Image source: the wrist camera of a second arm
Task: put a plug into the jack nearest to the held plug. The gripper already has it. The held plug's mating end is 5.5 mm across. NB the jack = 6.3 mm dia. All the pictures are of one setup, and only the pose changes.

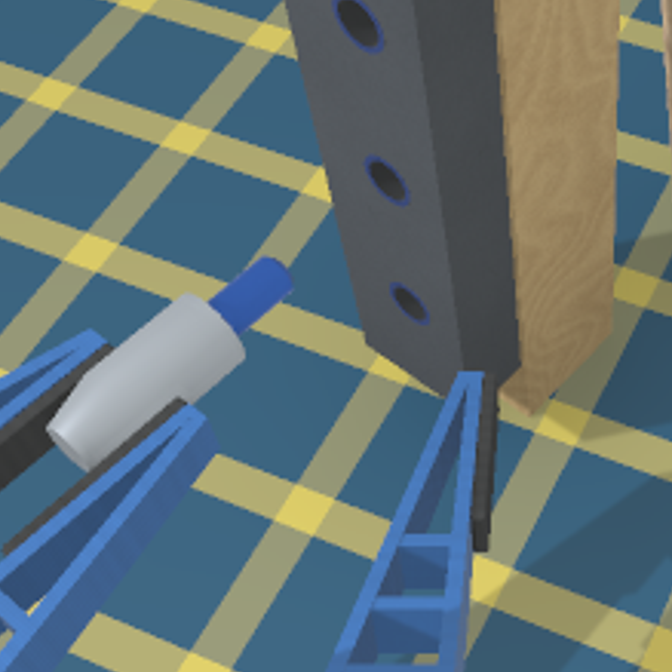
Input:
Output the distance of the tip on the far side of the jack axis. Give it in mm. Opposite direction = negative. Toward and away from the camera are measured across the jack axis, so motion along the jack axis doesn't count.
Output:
0.0
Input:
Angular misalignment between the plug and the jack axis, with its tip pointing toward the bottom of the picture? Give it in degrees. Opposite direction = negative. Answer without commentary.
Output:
0
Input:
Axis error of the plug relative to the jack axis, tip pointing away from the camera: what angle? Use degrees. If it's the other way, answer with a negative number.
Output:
0
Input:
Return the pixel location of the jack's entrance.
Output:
(387, 180)

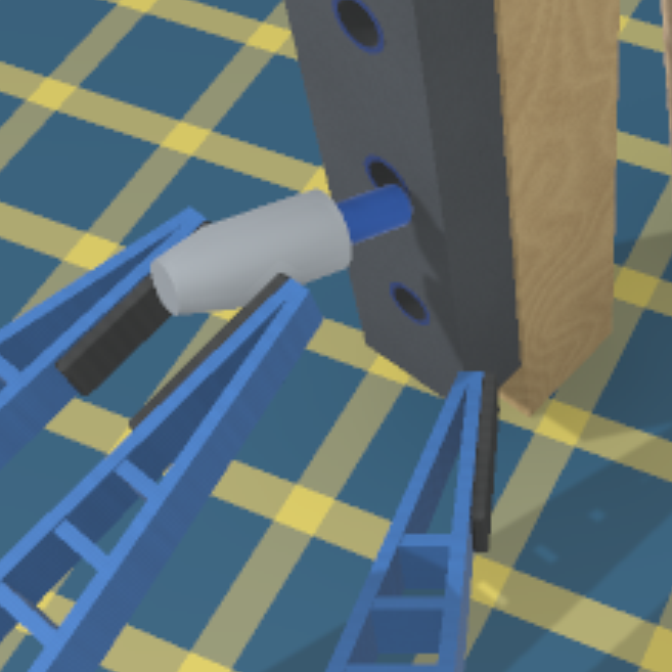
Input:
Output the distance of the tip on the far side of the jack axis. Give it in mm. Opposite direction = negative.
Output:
-1.1
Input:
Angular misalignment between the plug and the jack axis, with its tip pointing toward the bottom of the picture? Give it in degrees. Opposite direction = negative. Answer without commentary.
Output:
18
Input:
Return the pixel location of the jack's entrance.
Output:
(387, 180)

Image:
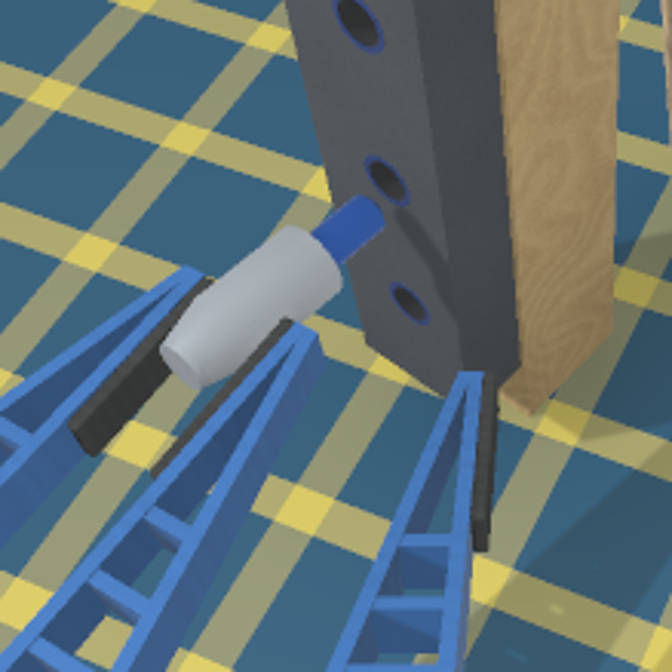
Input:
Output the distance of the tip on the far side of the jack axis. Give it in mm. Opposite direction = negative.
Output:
2.2
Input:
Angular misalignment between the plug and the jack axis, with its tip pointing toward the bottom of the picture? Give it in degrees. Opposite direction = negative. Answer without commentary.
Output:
1
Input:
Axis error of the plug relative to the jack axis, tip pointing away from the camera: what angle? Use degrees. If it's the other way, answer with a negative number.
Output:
2
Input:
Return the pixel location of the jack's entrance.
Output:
(387, 180)
